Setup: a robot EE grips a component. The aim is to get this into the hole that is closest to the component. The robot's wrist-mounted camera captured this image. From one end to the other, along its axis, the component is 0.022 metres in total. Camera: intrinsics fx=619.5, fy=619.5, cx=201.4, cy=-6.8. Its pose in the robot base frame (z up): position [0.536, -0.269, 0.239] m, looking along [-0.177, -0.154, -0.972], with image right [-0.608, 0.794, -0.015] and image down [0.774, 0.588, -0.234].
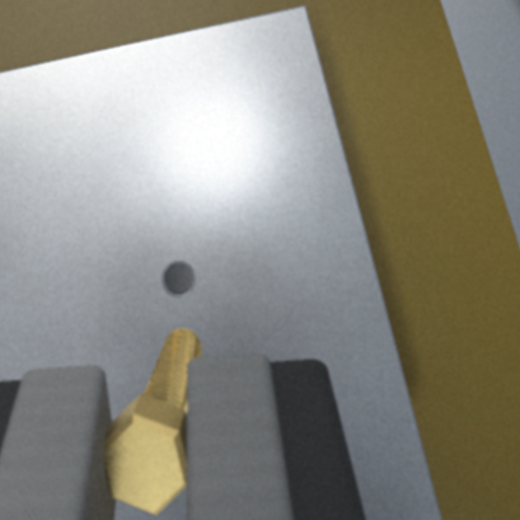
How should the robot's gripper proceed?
Swing the component's rear end 7° right and 10° up in the image, pivoting on its tip. Shift the component 2 mm left and 1 mm up in the image. Then slide it straight in.

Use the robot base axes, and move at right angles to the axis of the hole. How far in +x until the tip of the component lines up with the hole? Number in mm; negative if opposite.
0

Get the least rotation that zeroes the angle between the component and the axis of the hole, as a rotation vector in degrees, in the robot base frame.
[0, -12, 0]

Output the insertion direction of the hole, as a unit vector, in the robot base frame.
[0.00, 0.00, -1.00]

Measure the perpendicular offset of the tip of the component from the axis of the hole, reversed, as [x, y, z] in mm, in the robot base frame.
[0.4, -2.6, 0.0]

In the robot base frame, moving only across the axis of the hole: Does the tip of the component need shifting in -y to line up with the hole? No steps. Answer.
yes

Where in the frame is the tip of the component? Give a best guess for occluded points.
[183, 347]

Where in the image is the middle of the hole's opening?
[178, 279]

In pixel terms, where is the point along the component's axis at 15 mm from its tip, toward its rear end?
[159, 420]

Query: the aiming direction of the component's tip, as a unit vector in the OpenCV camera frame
[0.14, 0.07, 0.99]

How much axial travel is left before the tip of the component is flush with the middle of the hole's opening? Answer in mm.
Can't tell exactly when looking along the axis: probably 30 to 44 mm. A side view would help.

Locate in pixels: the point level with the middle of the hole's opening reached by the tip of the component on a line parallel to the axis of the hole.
[191, 286]
